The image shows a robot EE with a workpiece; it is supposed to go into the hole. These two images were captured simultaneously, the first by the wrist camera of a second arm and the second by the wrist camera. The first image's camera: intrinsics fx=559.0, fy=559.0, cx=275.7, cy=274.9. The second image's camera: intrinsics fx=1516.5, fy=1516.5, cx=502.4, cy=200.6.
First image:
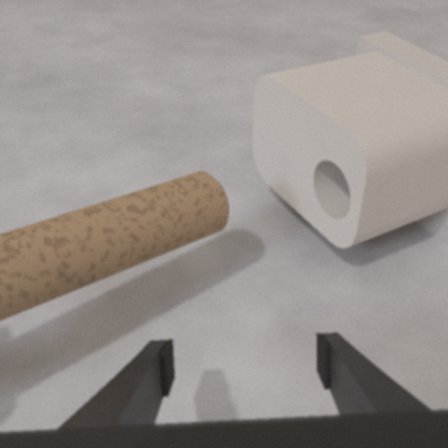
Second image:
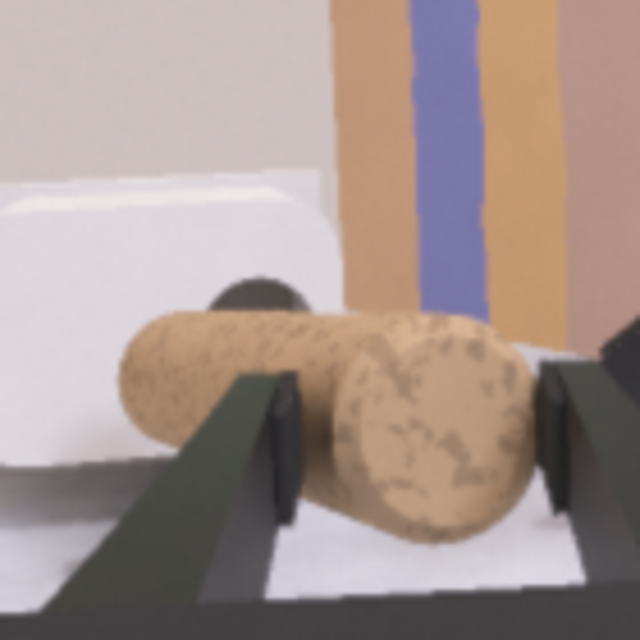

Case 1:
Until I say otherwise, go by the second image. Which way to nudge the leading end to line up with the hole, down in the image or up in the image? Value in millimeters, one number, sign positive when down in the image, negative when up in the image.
-0.9
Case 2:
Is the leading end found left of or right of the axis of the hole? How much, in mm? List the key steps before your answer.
Leading end at (183, 377), hole at (259, 335)
Gap along the axis ≈ 40.0 mm
Pushed straight in, it lands at (178, 342)
Its miss has a component of 81.4 px left
Scale that way ≈ 5.43 px/mm
Offset = 81.4 / 5.43 = 15.0 mm
=> 15.0 mm left
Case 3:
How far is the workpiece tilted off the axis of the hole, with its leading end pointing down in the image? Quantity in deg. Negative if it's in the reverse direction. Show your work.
Leading end at (183, 377)
50 mm back along its center line: (268, 394)
If it were straight, that would be at (193, 442)
The difference has a component of 42.3 px up in the image
At about 7.65 px/mm, that's 42.3 / 7.65 = 5.5 mm
Its back end leans asin(5.5 / 50) = 6° that way, so its leading end points down in the image
=> 6
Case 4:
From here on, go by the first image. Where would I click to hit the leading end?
(212, 200)
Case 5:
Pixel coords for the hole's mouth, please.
(331, 190)
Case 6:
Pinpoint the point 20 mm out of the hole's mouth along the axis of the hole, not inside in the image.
(284, 205)
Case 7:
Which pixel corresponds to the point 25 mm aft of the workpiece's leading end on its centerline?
(151, 222)
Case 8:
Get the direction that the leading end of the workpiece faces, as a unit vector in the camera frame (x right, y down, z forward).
[0.71, -0.36, 0.60]
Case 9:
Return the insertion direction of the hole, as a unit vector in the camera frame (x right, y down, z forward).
[0.84, -0.33, 0.43]
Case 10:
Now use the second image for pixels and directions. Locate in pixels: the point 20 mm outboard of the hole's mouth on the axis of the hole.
(267, 350)
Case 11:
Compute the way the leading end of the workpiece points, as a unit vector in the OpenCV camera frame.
[-0.41, 0.06, 0.91]
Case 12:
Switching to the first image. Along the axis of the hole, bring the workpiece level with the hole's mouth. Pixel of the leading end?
(307, 171)
